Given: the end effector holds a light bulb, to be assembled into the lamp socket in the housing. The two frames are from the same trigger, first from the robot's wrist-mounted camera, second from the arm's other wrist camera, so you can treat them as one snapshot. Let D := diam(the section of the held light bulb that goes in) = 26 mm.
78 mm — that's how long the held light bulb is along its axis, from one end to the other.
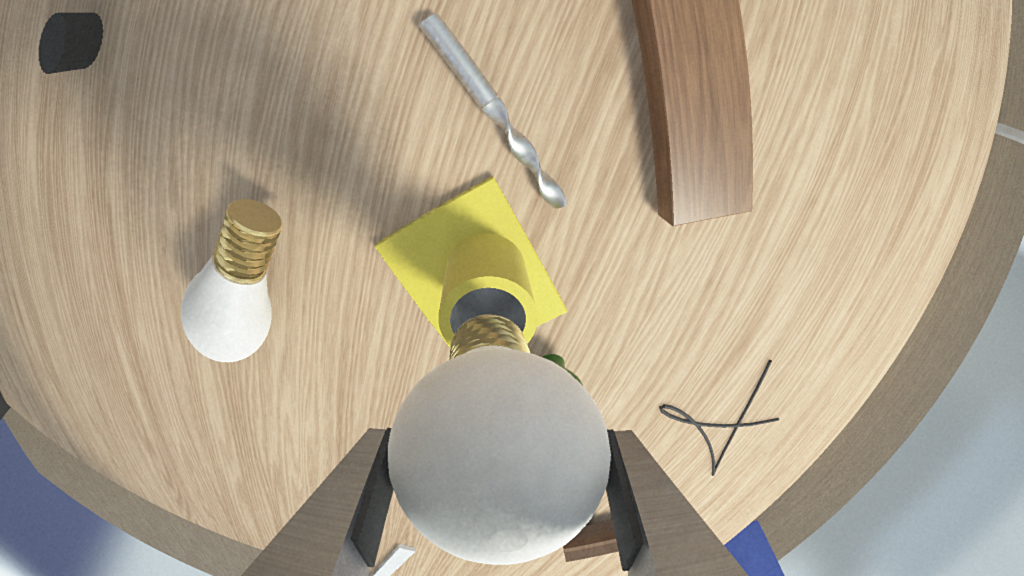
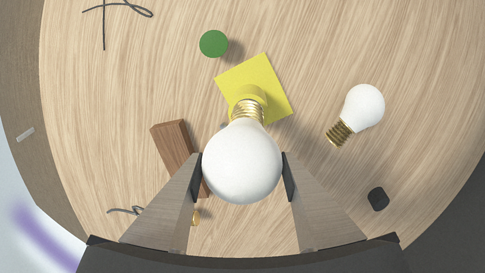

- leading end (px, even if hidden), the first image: x=488, y=348
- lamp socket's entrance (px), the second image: x=248, y=113
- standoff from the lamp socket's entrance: 10 mm
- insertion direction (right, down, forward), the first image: [-0.08, -0.47, 0.88]
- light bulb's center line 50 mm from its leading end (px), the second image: x=242, y=158
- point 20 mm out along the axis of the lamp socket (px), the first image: x=489, y=356
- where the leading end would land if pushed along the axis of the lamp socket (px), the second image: x=248, y=108
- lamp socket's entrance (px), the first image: x=488, y=321
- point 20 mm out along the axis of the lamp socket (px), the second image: x=247, y=122
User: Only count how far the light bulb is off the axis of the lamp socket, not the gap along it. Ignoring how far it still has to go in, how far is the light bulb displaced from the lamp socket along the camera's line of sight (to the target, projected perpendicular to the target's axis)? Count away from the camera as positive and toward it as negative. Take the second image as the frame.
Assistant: -4 mm
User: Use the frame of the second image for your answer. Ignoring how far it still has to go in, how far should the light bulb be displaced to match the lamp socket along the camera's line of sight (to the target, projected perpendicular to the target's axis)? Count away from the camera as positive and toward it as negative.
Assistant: +4 mm
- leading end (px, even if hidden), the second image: x=247, y=113
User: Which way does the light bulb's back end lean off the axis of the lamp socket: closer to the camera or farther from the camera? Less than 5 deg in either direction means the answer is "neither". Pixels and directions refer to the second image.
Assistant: farther
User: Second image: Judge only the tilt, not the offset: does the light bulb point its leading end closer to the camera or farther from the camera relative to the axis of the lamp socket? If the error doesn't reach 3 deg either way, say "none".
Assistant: closer
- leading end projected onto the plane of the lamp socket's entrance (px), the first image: x=487, y=331
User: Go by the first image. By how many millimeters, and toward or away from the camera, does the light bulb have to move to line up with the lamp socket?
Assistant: 4 mm toward the camera.
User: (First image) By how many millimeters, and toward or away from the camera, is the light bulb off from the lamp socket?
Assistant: 4 mm away from the camera.
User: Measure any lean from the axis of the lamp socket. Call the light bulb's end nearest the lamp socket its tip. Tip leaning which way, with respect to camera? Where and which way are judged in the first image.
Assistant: Away from the camera.
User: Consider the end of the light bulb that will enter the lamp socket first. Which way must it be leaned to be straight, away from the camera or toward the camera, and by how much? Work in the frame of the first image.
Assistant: Toward the camera, 12°
